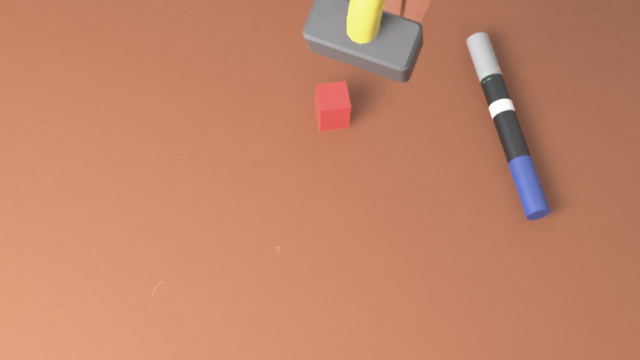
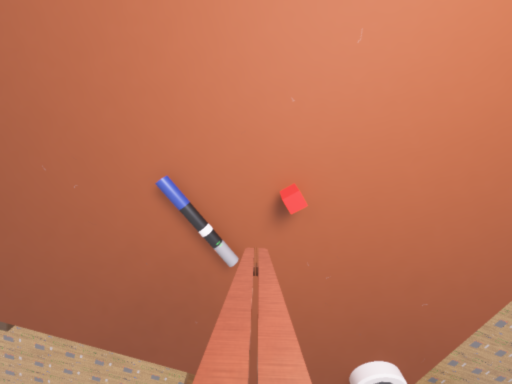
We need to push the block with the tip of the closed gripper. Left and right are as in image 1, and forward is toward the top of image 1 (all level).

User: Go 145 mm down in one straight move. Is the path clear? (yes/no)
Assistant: no
